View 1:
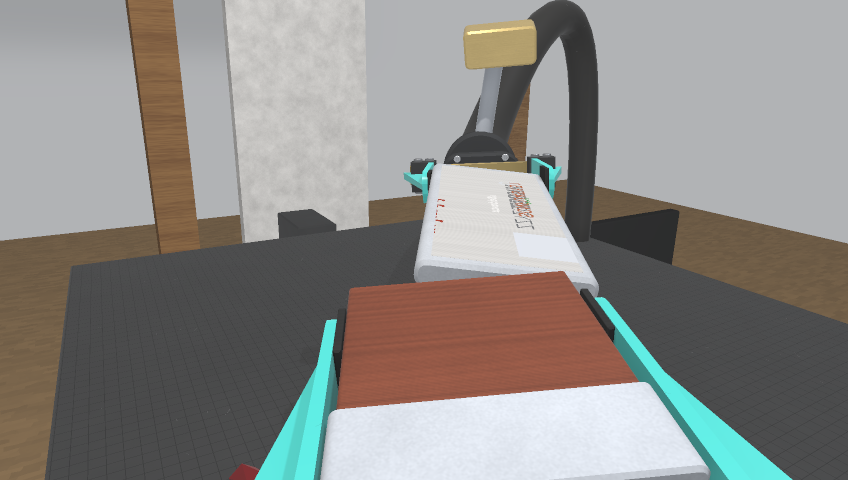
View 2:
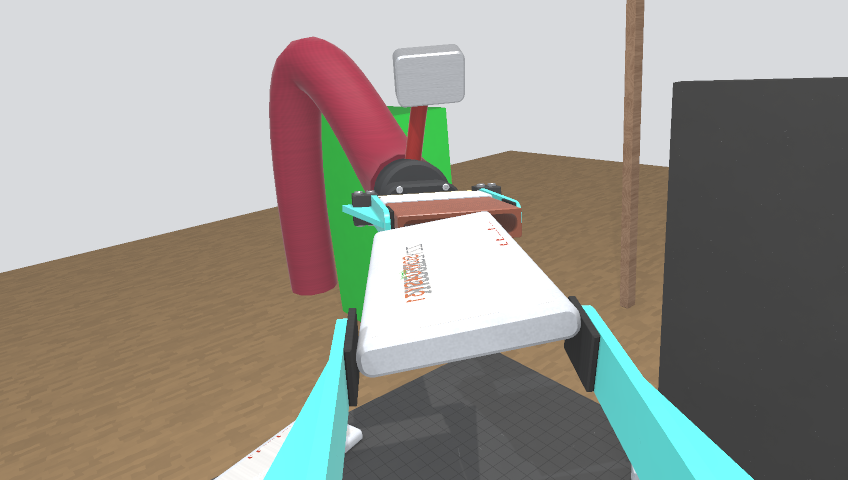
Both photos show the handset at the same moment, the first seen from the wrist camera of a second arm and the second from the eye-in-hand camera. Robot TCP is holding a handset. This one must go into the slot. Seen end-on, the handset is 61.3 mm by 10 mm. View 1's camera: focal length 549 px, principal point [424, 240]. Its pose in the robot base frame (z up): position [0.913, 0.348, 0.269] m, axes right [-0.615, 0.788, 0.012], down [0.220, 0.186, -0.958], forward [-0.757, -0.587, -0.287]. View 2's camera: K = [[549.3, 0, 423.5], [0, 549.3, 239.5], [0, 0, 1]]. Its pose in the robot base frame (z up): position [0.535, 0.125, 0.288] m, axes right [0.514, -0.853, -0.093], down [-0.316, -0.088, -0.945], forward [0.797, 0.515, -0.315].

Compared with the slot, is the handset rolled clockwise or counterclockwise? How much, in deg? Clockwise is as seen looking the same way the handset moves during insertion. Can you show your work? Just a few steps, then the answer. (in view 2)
Across its leading end, its midline runs from [377, 241] to [488, 219]
Matched to the slot, that would run from [376, 233] to [489, 227]
So it's rolled about 9° counterclockwise
=> 9° counterclockwise
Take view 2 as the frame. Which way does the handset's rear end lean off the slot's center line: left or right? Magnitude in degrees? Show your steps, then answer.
Leading end at [433, 230]
50 mm back along its center line: [441, 256]
If it were straight, that would be at [456, 249]
The difference has a component of 14.6 px left
At about 2.31 px/mm, that's 14.6 / 2.31 = 6.3 mm
Its rear end leans asin(6.3 / 50) = 7° that way, so its leading end points right
=> 7° left
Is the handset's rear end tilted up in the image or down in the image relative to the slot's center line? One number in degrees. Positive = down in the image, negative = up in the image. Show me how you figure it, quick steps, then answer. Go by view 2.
Leading end at [433, 230]
50 mm back along its center line: [441, 256]
If it were straight, that would be at [456, 249]
The difference has a component of 5.7 px down in the image
At about 2.31 px/mm, that's 5.7 / 2.31 = 2.5 mm
Its rear end leans asin(2.5 / 50) = 3° that way, so its leading end points up in the image
=> +3
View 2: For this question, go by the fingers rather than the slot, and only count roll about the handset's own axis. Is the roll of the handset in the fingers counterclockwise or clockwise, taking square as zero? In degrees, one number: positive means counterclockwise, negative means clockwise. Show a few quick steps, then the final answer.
Across its leading end, its midline runs from [377, 241] to [488, 219]
Square in the fingers, that would run from [376, 233] to [489, 227]
So it's rolled about 9° counterclockwise
=> +9
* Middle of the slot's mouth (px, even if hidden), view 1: [458, 301]
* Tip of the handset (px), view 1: [506, 284]
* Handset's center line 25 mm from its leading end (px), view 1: [500, 254]
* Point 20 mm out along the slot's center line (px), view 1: [451, 272]
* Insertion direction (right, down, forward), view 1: [0.07, 0.40, -0.92]
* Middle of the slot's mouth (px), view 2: [461, 227]
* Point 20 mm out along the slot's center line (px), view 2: [471, 233]
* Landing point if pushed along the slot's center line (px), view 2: [430, 228]
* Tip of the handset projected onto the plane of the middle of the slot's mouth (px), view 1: [511, 295]
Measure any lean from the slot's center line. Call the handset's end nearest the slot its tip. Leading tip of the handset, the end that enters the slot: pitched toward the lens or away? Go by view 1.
Toward the lens
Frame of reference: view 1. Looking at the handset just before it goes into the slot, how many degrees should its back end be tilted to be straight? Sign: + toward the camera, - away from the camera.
+5°
